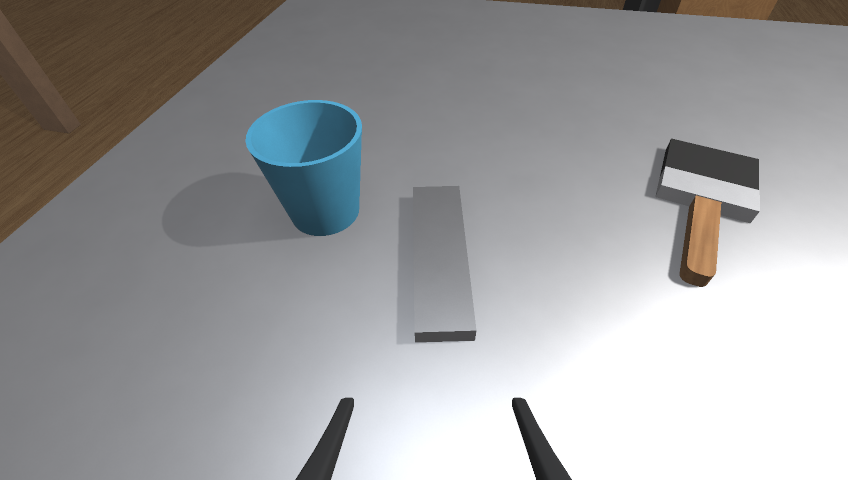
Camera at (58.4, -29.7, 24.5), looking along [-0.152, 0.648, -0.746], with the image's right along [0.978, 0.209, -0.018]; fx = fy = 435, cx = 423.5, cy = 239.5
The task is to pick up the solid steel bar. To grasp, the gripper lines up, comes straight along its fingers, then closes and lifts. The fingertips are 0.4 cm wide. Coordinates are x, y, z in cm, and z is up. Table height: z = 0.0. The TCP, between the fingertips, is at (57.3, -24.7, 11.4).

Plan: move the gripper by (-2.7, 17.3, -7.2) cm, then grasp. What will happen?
The fingers miss it, and close on air.

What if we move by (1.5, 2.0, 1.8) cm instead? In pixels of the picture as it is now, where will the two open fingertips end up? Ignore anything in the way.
(413, 324) and (575, 323)
